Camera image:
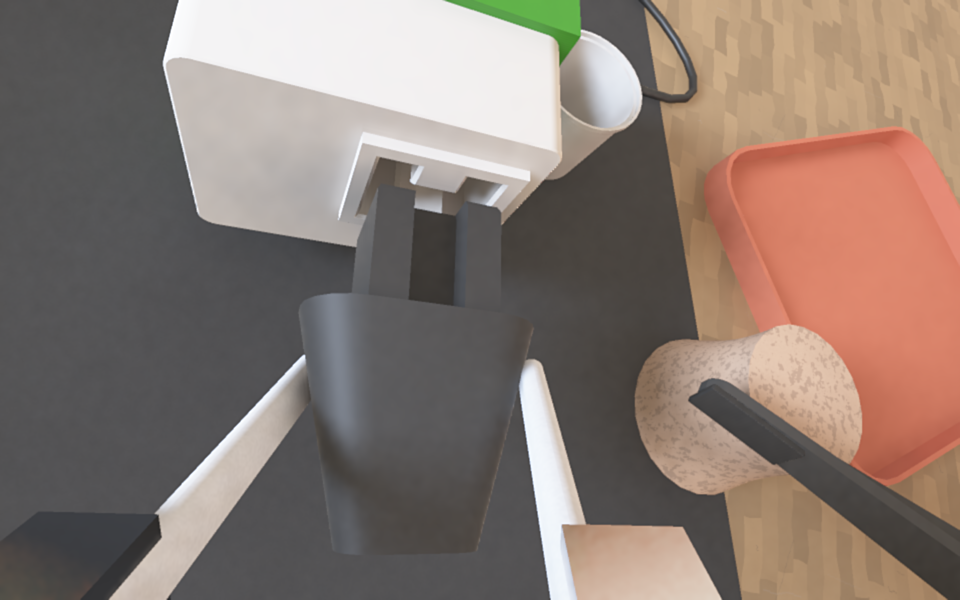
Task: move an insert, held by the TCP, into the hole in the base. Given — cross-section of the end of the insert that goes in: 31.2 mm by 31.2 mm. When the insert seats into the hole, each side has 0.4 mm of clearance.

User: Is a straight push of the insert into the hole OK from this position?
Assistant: Yes. It's lined up and straight, so guide it straight in.
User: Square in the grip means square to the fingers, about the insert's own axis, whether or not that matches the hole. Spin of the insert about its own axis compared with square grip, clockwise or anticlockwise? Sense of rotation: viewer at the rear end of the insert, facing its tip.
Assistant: Clockwise
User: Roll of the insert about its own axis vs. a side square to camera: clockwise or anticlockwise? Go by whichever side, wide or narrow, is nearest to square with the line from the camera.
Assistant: Clockwise
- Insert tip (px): x=425, y=221
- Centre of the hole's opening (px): x=426, y=202
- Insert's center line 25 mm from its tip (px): x=420, y=309
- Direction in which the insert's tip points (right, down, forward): [0.02, -0.95, 0.33]
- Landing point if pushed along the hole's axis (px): x=426, y=202
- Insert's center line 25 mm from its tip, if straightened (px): x=419, y=309
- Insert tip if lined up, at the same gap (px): x=425, y=221
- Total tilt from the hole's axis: 0°
